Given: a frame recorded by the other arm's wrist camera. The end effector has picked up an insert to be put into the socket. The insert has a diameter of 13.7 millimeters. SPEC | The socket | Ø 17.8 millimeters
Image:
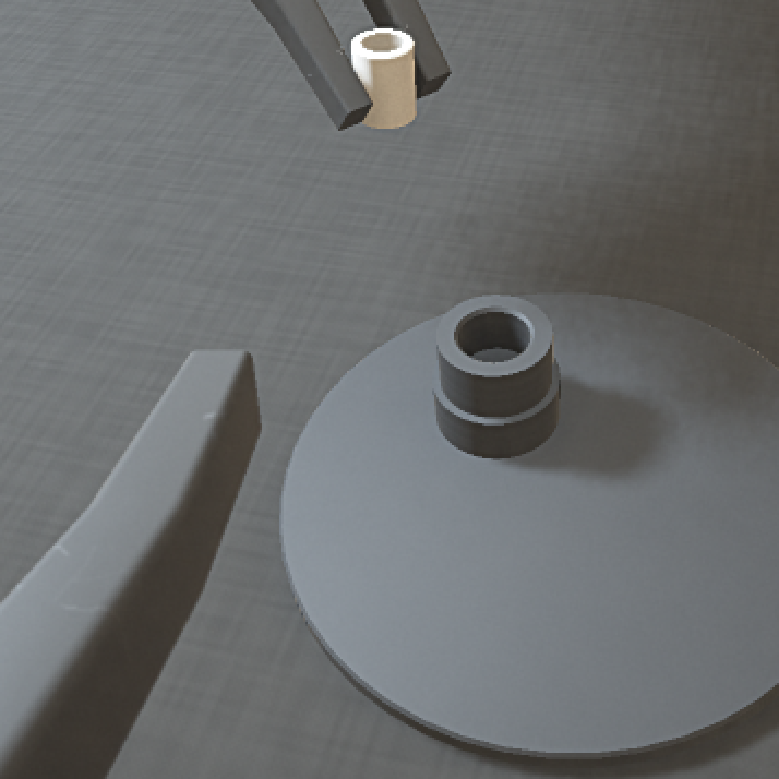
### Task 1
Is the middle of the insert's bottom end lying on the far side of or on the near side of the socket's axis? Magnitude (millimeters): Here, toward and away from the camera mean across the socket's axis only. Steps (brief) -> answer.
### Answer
Leading end at (386, 113), socket at (494, 334)
Gap along the axis ≈ 44.6 mm
Pushed straight in, it lands at (404, 260)
Its miss has a component of 80.4 px to the far side
Scale that way ≈ 2.66 px/mm
Offset = 80.4 / 2.66 = 30.2 mm
=> far side, 30.2 mm
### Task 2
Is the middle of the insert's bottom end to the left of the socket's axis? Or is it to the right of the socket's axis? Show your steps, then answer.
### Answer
Leading end at (386, 113), socket at (494, 334)
Gap along the axis ≈ 44.6 mm
Pushed straight in, it lands at (404, 260)
Its miss has a component of 82.7 px left
Scale that way ≈ 3.98 px/mm
Offset = 82.7 / 3.98 = 20.8 mm
=> left
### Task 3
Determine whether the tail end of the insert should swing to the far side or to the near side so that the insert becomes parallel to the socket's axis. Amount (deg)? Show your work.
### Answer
Leading end at (386, 113)
10 mm back along its center line: (384, 74)
If it were straight, that would be at (382, 75)
The difference has a component of 1.0 px to the far side
At about 2.32 px/mm, that's 1.0 / 2.32 = 0.4 mm
Its tail end leans asin(0.4 / 10) = 2° that way, so its leading end points to the near side
=> near side, 2°
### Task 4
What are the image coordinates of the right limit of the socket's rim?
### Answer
(530, 330)
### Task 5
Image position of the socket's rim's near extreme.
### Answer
(497, 359)
